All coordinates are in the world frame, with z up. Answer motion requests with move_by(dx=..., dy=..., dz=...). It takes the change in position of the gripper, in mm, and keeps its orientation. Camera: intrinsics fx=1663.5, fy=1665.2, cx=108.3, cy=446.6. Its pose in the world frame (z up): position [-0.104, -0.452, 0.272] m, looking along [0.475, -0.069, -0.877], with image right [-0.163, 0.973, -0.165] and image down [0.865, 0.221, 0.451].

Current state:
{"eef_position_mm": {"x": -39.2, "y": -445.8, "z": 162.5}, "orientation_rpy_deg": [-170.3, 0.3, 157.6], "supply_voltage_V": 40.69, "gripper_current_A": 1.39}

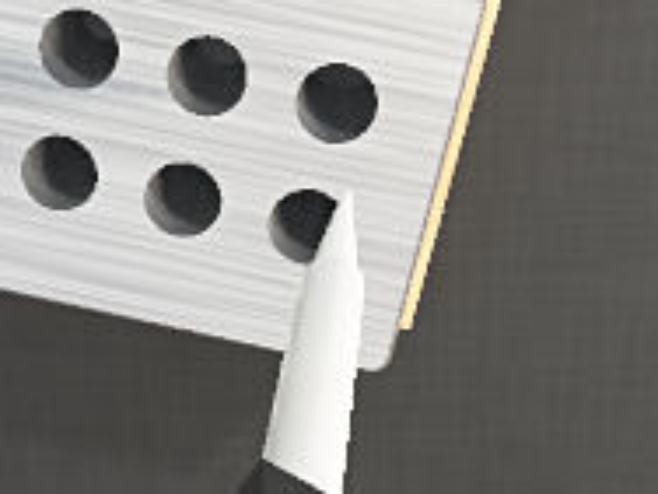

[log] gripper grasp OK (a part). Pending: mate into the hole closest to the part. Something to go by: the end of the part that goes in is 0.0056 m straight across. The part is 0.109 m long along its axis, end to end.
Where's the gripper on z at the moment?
162.5 mm
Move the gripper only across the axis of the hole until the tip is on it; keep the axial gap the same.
move_by(dx=-1.3, dy=-3.1, dz=0.0)
